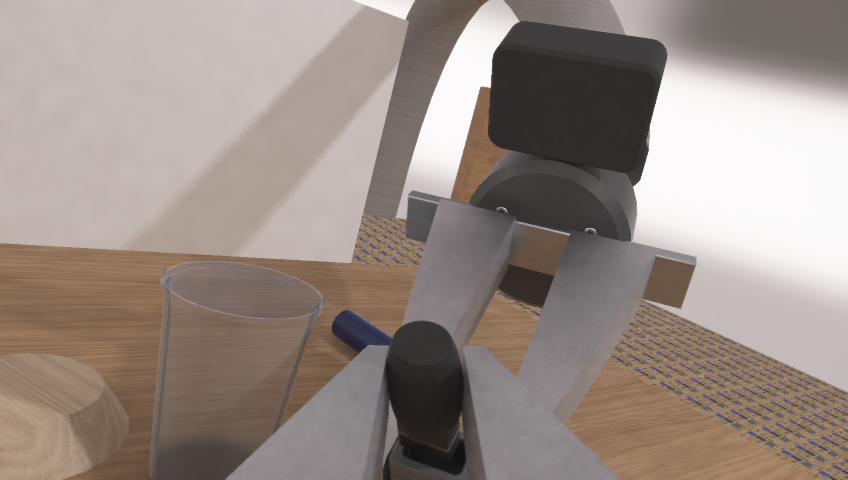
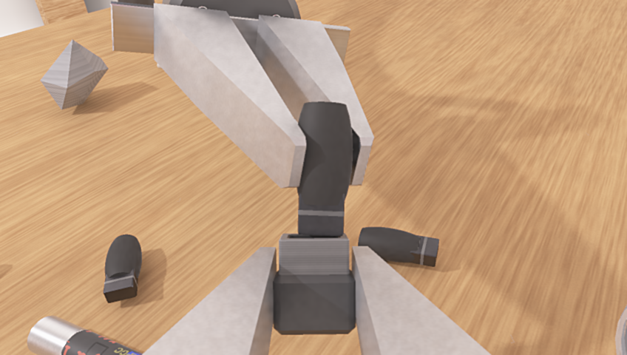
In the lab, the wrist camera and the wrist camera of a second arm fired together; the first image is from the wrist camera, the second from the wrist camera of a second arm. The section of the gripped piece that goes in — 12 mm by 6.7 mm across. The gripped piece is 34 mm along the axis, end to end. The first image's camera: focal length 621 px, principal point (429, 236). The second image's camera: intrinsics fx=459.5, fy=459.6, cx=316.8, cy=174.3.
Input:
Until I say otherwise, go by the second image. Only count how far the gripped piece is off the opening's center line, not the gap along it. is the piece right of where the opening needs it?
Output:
yes
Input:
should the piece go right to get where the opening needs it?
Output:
no
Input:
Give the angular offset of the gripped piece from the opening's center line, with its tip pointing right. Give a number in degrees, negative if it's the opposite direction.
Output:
-2
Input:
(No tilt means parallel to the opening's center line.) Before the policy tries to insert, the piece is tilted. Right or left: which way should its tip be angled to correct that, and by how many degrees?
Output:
Right, 2 degrees
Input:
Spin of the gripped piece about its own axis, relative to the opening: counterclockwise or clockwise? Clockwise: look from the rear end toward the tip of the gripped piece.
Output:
clockwise
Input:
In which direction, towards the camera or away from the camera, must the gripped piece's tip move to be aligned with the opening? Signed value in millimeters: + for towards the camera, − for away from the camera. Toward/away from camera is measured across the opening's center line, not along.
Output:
-1
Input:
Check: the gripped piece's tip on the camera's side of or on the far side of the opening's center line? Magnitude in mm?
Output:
camera's side, 1 mm
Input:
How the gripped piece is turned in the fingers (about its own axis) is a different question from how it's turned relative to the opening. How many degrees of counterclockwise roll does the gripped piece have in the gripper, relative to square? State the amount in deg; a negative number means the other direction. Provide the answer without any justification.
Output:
-25
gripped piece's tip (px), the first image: (429, 442)
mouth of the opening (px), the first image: (436, 449)
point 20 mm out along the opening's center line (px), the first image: (437, 395)
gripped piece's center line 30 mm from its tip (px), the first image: (423, 356)
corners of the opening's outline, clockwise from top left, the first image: (415, 424), (470, 443), (459, 475), (402, 454)
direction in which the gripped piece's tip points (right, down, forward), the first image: [0.04, 0.76, 0.65]
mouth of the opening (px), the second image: (313, 236)
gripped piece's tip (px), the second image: (321, 233)
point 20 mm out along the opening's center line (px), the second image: (313, 160)
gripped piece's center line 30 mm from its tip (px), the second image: (324, 119)
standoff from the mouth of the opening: 1 mm
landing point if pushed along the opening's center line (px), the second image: (321, 236)
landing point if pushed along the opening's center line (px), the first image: (429, 444)
